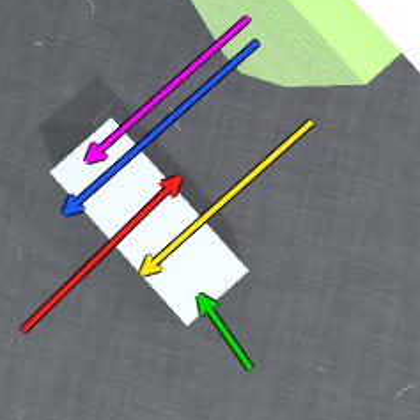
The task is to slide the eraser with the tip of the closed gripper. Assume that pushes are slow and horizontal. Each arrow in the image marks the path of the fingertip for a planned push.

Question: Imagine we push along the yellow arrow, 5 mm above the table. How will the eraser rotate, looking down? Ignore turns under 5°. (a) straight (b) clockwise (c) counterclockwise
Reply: b
